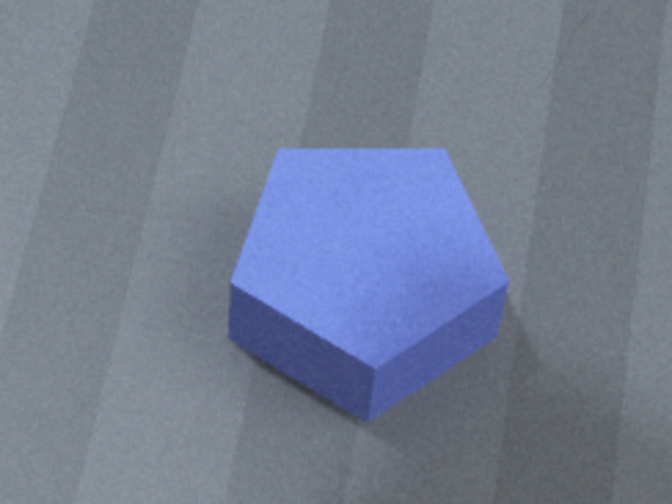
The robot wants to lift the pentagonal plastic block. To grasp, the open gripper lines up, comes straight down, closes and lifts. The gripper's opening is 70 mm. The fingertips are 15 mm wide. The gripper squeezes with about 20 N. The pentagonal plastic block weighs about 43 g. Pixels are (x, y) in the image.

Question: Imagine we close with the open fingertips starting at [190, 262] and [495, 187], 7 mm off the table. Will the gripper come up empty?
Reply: No
